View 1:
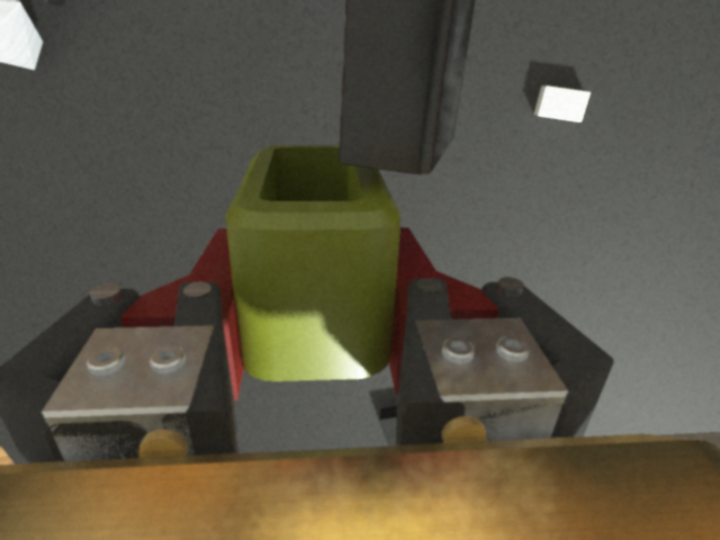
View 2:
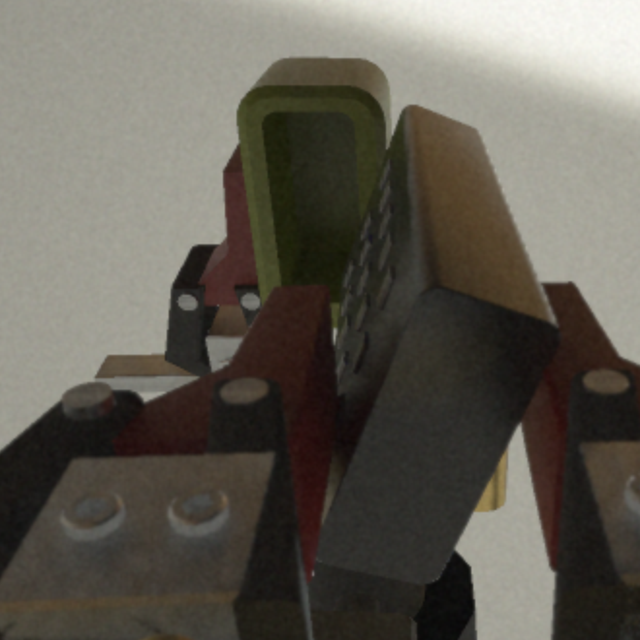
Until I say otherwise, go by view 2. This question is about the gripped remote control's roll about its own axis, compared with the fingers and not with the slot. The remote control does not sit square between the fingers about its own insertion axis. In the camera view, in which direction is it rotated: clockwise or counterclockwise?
Clockwise
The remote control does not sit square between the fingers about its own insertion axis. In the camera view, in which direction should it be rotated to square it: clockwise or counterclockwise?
Counterclockwise
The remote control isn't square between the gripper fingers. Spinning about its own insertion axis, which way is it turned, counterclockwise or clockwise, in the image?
clockwise
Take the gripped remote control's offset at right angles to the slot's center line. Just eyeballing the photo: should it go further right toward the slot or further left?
It should go further left.
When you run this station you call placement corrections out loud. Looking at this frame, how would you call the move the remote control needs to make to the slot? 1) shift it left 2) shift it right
1
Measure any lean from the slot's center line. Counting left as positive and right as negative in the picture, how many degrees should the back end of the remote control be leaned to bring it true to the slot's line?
2°
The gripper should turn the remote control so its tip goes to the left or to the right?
So the tip goes to the right.
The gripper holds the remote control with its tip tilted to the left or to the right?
The tip is tilted to the left.
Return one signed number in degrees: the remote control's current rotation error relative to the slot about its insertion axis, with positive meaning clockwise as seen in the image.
22
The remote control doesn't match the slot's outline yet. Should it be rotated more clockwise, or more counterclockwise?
It should be rotated more counterclockwise.
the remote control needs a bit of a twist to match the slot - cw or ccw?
ccw
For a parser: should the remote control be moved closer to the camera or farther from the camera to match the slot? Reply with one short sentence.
It should be moved farther from the camera.
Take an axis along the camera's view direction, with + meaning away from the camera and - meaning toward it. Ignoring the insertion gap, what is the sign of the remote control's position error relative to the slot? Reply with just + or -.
-
